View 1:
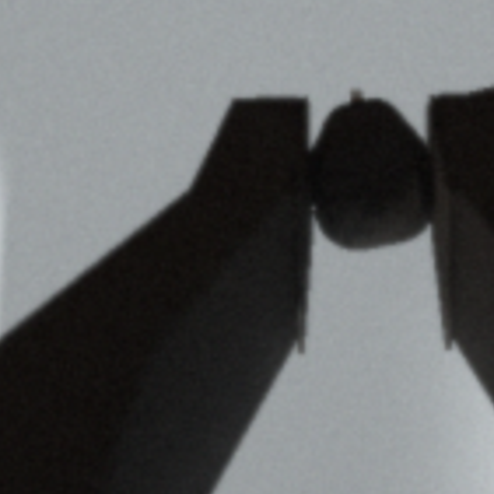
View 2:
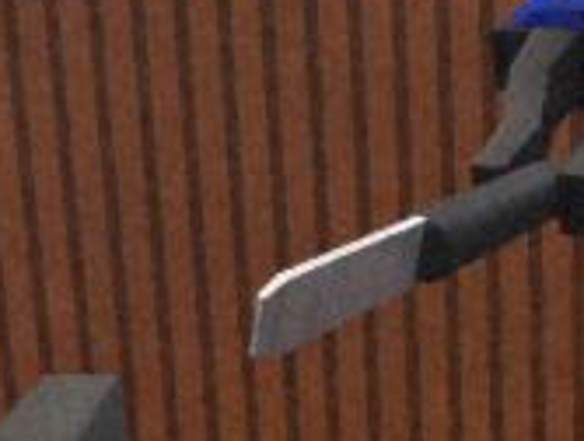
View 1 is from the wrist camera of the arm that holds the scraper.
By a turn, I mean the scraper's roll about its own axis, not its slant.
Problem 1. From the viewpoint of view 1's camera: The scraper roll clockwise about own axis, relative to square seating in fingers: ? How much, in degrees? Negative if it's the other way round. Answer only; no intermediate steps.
-9.9

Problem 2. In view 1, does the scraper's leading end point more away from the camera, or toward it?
Away
